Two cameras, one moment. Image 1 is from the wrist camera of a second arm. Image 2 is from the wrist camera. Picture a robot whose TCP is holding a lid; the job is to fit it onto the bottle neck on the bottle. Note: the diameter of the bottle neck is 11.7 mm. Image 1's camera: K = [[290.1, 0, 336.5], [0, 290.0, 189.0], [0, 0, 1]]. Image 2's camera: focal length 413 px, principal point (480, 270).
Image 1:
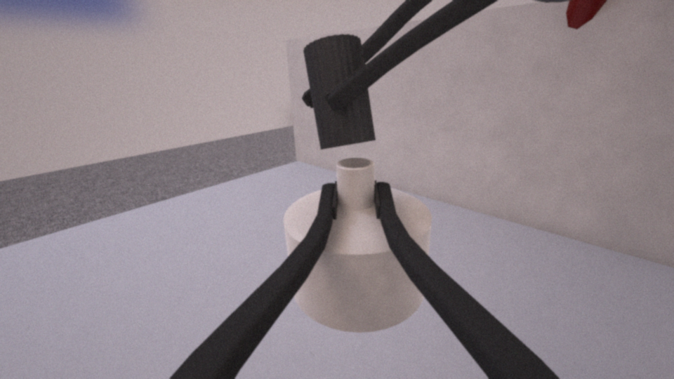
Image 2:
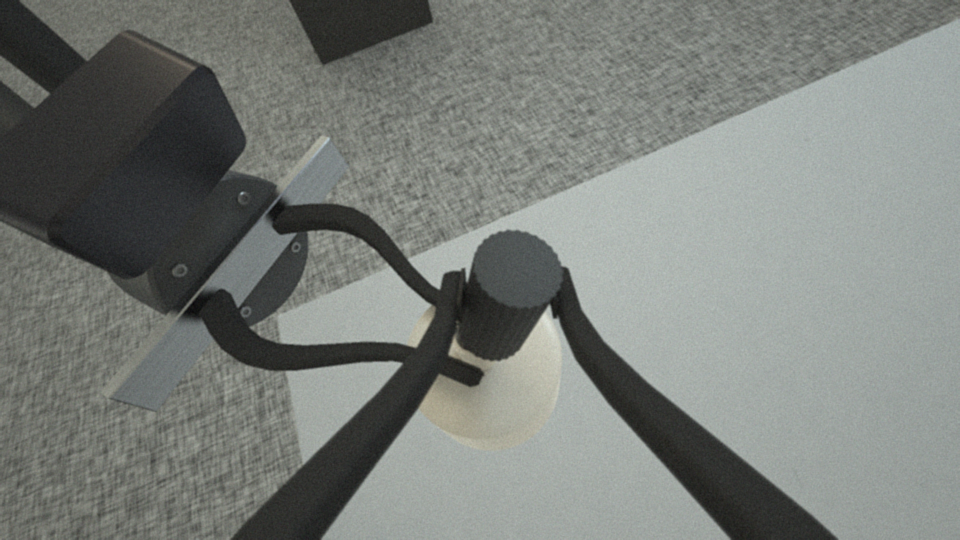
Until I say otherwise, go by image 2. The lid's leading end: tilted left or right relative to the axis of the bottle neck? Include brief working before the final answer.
Leading end at (492, 327)
20 mm back along its center line: (508, 290)
If it were straight, that would be at (481, 292)
The difference has a component of 25.3 px right
At about 4.73 px/mm, that's 25.3 / 4.73 = 5.3 mm
Its tail end leans asin(5.3 / 20) = 15° that way, so its leading end points left
Answer: left
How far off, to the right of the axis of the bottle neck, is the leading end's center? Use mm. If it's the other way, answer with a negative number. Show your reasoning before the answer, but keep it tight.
Leading end at (492, 327), bottle neck at (473, 334)
Gap along the axis ≈ 4.4 mm
Pushed straight on, it lands at (493, 334)
Its miss has a component of 19.6 px right
Scale that way ≈ 3.81 px/mm
Offset = 19.6 / 3.81 = 5.1 mm
Answer: 5.1
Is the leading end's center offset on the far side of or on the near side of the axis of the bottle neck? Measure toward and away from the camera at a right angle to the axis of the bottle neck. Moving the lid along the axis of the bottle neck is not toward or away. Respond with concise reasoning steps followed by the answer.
Image 2: leading end at (492, 327), bottle neck at (473, 334)
Image 1: leading end at (348, 145), bottle neck at (355, 163)
Let g be the gap along the axis, d the offset away from image 2's camera, and s the offset to the right in image 2
s ≈ 5.1 mm
In image 2 it looks -0.4 mm out along the axis: 0.39 g + 0.92 d - 0.06 s = -0.4
In image 1 it looks 5.7 mm out along the axis: 0.95 g - 0.21 d + 0.22 s = 5.7
Solving: g = 4.4 mm, d = -2.0 mm
Answer: near side
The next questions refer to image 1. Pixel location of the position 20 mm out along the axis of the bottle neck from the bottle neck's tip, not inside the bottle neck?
(353, 94)
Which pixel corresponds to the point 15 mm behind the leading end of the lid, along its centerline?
(340, 96)
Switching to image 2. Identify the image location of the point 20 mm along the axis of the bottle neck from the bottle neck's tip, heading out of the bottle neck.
(459, 301)
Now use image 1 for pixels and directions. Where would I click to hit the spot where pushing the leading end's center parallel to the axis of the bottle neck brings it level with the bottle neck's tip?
(348, 158)
